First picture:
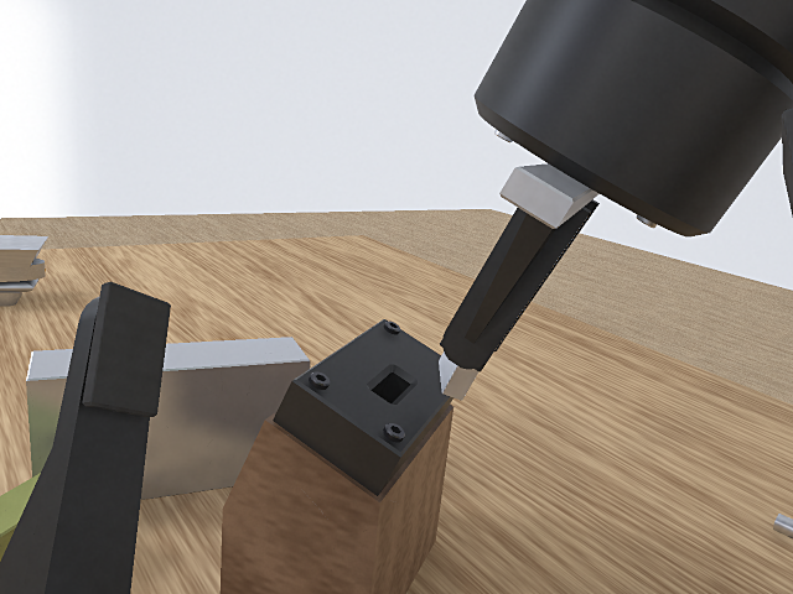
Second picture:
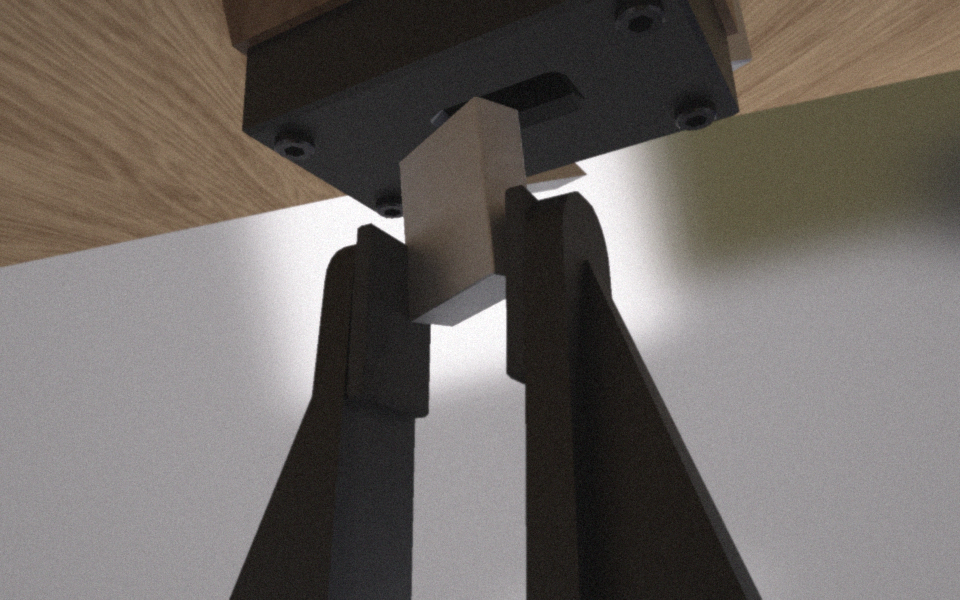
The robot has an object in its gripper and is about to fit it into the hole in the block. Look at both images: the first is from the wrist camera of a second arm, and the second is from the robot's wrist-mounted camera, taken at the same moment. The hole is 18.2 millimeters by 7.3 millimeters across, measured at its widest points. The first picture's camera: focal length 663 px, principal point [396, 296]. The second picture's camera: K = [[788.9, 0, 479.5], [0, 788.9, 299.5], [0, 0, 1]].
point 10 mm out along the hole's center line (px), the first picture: [407, 358]
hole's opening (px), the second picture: [507, 111]
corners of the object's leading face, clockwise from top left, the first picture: [438, 361], [457, 368], [462, 401], [441, 394]
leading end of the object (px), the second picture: [455, 137]
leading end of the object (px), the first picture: [449, 380]
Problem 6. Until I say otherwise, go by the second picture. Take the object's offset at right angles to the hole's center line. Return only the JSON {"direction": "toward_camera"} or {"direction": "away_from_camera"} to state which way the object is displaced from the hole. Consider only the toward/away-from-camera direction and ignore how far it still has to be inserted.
{"direction": "toward_camera"}
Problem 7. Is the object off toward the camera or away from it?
toward
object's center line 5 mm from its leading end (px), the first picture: [457, 367]
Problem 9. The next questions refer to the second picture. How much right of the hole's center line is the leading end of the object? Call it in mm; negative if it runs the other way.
-7.1
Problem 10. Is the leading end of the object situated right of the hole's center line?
no
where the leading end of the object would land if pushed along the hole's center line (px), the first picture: [432, 409]
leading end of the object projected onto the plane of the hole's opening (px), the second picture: [453, 61]
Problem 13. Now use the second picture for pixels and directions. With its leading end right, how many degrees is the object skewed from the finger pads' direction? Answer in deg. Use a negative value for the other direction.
-5
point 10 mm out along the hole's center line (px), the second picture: [510, 172]
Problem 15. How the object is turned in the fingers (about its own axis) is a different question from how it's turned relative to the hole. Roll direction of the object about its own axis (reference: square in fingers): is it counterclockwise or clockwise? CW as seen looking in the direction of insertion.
counterclockwise
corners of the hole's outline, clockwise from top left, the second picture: [440, 118], [553, 78], [574, 104], [466, 140]
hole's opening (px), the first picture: [393, 383]
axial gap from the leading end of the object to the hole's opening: 11.3 mm
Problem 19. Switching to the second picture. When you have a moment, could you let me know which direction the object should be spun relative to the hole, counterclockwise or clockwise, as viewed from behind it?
Clockwise
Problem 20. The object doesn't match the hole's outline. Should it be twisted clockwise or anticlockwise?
clockwise
